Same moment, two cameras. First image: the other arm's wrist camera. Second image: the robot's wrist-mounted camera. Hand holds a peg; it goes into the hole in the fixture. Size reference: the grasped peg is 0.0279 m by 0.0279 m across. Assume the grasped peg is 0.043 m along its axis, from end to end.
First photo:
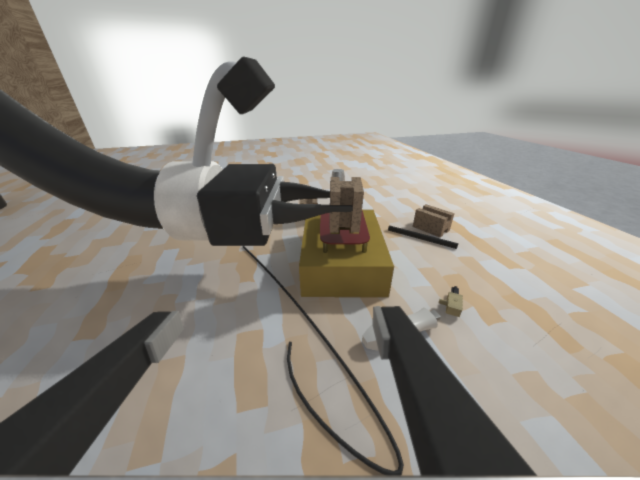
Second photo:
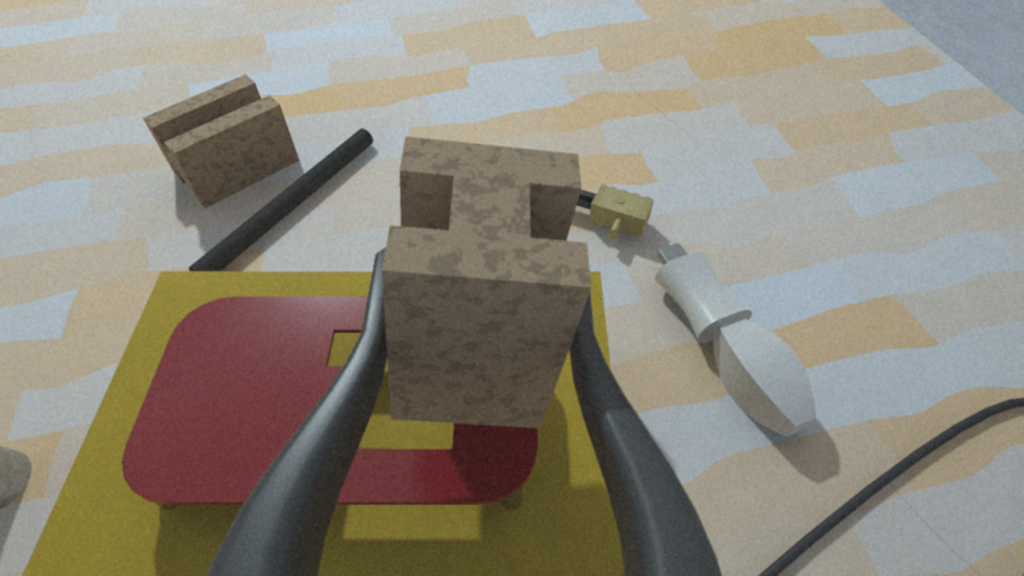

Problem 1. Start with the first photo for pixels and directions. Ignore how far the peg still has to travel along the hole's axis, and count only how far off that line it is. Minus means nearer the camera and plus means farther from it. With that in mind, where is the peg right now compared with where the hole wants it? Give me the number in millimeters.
-18.9 mm
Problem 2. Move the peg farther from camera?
Yes
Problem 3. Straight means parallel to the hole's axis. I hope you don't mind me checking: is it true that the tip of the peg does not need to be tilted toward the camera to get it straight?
No
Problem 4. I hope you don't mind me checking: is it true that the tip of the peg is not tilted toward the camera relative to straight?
Yes
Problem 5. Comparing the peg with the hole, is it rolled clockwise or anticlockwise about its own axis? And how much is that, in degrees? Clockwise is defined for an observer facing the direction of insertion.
0°
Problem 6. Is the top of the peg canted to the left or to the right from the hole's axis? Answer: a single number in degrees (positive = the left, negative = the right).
-1
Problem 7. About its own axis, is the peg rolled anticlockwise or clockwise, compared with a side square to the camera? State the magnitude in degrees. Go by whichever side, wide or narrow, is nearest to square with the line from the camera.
5° anticlockwise
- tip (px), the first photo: (343, 223)
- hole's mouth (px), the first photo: (344, 226)
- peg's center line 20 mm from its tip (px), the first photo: (344, 206)
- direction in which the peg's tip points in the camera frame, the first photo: [0.00, 0.78, 0.63]
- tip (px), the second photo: (470, 360)
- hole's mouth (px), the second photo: (388, 385)
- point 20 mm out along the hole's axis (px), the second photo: (372, 334)
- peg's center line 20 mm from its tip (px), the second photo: (478, 299)
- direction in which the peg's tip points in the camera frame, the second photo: [-0.13, 0.62, 0.78]
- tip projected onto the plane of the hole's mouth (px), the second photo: (473, 393)
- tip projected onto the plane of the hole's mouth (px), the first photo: (343, 235)
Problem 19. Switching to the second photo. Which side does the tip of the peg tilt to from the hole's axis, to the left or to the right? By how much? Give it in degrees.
7° left
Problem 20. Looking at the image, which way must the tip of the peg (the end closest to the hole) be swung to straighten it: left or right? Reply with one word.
right
